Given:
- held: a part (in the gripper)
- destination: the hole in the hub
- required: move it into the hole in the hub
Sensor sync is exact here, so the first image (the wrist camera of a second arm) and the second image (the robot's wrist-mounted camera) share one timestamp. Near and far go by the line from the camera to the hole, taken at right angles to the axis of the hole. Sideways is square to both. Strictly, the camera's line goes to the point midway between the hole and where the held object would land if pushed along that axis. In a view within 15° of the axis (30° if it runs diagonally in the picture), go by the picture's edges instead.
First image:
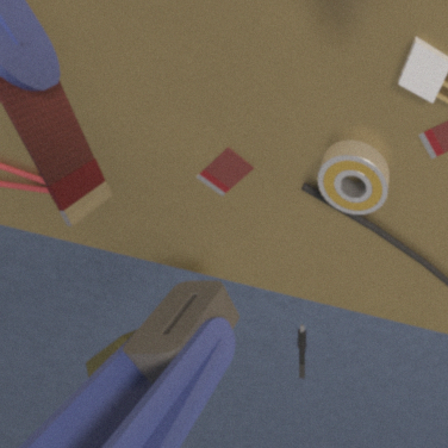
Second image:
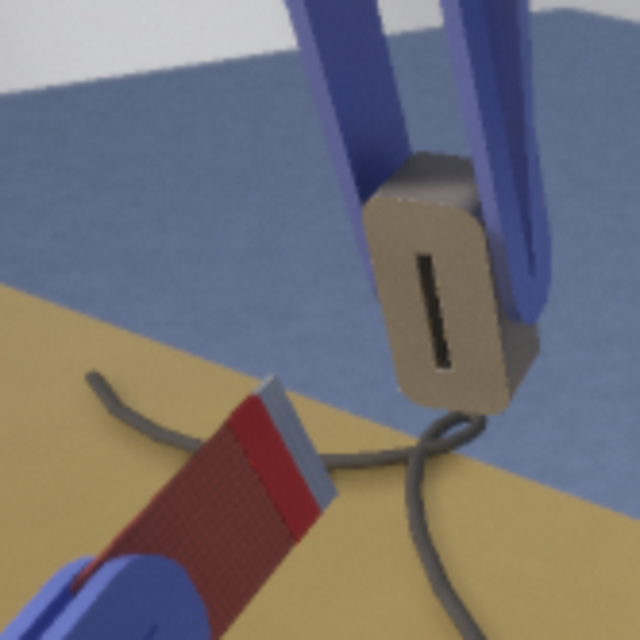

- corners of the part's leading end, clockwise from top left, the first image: [67, 226], [108, 195], [112, 195], [72, 226]
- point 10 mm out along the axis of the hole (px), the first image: [165, 289]
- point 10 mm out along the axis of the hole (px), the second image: [409, 349]

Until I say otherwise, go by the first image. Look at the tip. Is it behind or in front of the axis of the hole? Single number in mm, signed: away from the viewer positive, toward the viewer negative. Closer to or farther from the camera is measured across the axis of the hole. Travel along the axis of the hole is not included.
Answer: -4.7
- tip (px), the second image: [304, 435]
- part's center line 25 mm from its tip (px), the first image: [38, 103]

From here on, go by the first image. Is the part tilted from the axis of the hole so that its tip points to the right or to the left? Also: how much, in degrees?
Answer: left, 8°
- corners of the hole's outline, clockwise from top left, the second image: [415, 254], [430, 256], [451, 371], [438, 370]

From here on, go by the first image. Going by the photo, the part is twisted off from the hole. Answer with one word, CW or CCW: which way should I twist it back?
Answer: CW

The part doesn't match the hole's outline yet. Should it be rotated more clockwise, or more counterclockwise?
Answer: It should be rotated more clockwise.
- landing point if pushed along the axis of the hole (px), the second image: [425, 279]
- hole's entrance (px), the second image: [434, 315]
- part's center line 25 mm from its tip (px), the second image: [188, 570]
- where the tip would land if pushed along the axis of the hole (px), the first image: [171, 325]
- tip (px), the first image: [91, 209]
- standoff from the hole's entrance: 41.4 mm
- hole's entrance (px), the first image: [180, 312]

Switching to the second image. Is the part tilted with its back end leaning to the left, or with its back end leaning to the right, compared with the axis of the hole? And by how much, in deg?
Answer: left, 2°

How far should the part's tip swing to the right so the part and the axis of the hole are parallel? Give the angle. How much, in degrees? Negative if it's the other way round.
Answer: -2

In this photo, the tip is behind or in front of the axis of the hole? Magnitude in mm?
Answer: in front, 4.8 mm

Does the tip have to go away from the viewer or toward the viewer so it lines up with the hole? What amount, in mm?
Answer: away, 4.8 mm
